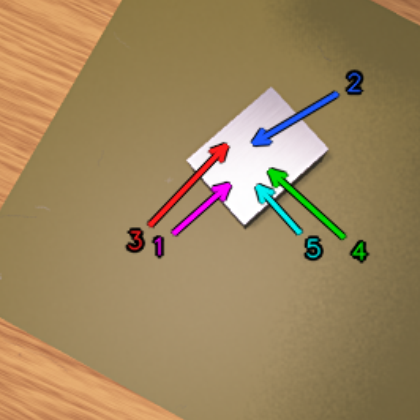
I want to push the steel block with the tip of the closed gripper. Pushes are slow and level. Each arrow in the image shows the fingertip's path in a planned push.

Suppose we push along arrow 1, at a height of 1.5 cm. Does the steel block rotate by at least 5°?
No.
